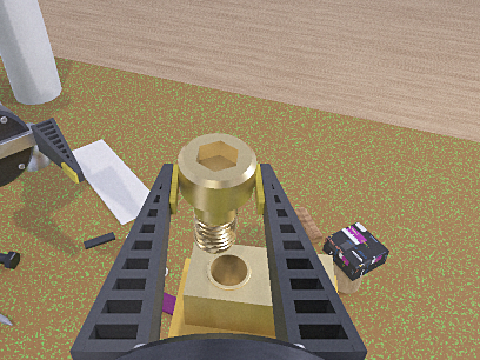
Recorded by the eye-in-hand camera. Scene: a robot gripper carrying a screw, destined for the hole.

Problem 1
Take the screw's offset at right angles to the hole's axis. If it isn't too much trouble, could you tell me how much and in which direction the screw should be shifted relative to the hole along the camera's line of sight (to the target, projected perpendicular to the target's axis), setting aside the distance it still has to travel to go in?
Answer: 12 mm away from the camera
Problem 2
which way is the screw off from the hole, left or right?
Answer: left
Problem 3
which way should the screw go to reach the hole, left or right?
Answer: right
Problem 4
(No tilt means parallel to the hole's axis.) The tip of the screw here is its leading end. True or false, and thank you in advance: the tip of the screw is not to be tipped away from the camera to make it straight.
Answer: True
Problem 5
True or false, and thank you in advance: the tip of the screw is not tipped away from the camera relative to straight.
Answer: False
